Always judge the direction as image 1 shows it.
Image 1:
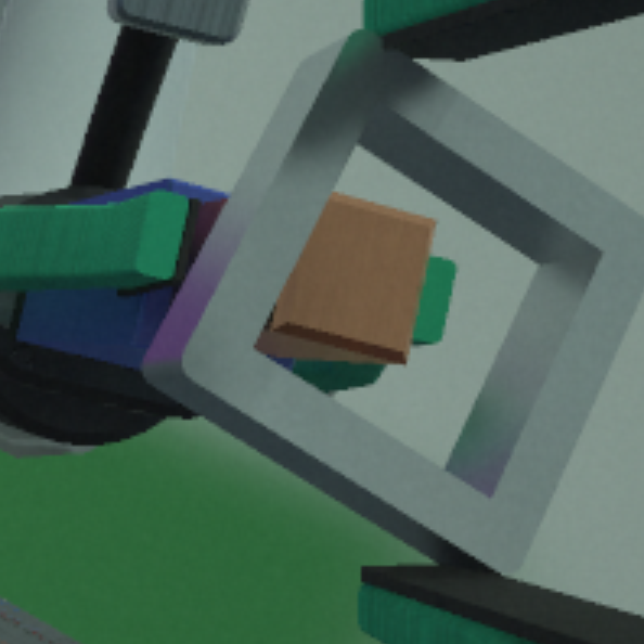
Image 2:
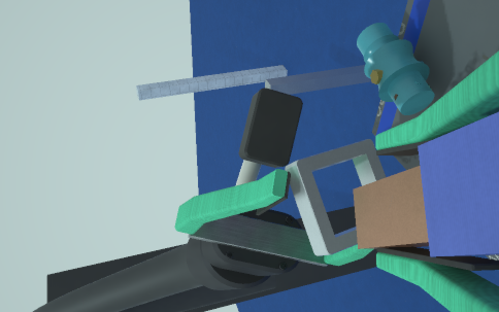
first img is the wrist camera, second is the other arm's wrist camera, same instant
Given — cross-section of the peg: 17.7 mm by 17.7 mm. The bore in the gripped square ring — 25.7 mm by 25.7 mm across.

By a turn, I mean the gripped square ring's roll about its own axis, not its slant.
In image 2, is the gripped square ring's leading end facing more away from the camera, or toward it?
Toward
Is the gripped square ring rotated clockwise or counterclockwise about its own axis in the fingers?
Clockwise
